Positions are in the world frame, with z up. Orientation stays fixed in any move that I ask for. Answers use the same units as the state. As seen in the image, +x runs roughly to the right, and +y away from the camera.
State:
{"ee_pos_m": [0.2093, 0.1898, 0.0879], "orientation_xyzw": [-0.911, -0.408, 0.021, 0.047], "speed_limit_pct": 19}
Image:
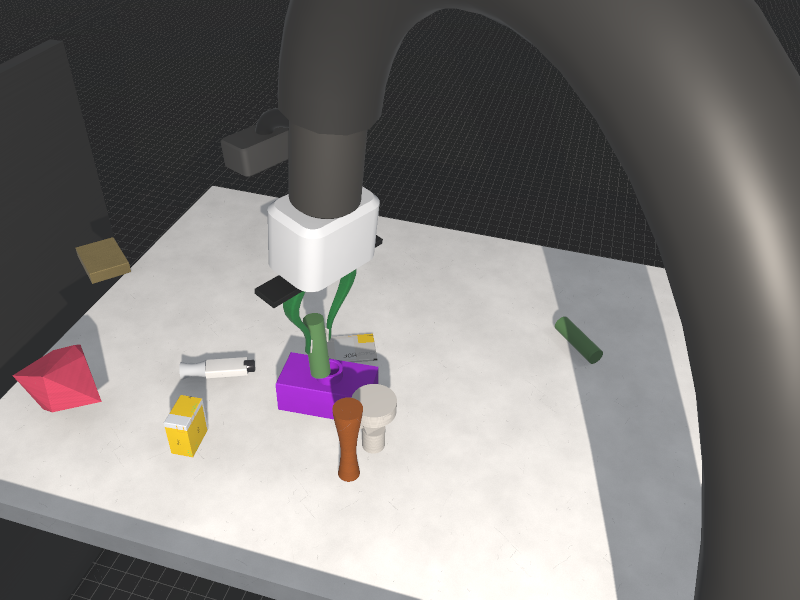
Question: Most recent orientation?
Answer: [-0.911, -0.408, 0.021, 0.047]
